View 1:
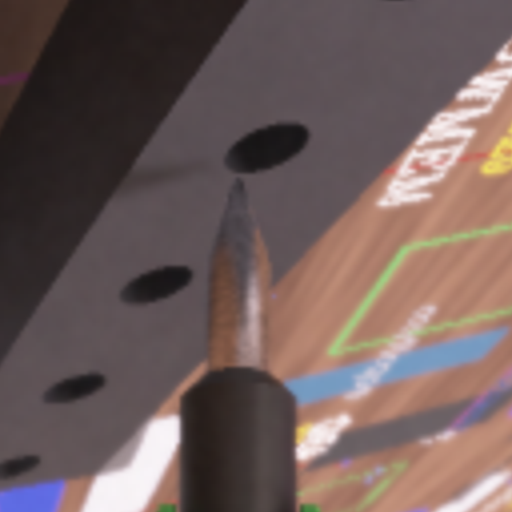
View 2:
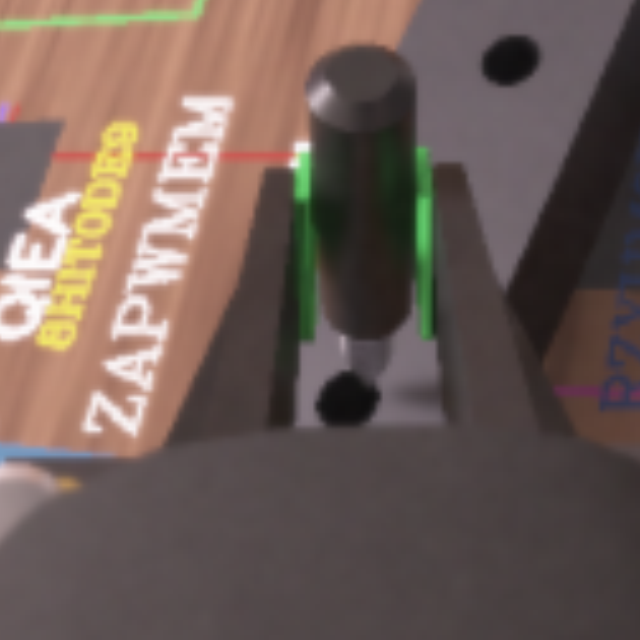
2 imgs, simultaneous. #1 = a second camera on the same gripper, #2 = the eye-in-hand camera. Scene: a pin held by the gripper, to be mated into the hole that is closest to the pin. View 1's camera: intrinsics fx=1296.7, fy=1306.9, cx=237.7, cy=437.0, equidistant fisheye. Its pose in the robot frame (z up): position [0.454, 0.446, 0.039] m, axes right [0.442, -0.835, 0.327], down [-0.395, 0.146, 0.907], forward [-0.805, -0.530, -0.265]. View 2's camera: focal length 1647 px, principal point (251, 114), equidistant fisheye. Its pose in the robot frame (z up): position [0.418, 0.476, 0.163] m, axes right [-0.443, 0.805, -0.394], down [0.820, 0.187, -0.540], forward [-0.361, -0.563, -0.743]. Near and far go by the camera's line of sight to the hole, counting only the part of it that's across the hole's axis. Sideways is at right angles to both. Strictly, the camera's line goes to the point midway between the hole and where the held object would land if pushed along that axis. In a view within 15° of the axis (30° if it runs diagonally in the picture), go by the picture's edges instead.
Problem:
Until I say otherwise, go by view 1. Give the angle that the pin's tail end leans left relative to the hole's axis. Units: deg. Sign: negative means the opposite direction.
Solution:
19
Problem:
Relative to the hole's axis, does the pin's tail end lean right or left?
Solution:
Left
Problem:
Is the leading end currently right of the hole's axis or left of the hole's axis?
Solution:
Left
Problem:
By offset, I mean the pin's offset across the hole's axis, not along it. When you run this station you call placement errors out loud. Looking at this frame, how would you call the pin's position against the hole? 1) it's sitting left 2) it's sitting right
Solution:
1
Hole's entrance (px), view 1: (267, 148)
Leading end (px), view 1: (238, 180)
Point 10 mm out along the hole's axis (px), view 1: (303, 237)
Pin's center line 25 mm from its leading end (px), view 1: (238, 433)
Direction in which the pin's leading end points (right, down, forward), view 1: [0.00, -0.96, 0.27]
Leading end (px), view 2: (369, 385)
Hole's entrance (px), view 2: (347, 400)
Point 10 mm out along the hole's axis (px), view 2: (319, 368)
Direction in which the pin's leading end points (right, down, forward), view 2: [0.07, 0.59, 0.80]
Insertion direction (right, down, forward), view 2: [0.39, 0.54, 0.74]
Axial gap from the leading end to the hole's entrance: 2 mm
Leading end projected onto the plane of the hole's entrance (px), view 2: (374, 392)
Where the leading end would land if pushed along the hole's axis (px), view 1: (231, 162)
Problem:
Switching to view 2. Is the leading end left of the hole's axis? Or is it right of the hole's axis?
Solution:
Right
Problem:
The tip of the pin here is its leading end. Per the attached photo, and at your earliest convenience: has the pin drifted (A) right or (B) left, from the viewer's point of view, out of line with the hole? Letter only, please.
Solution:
A
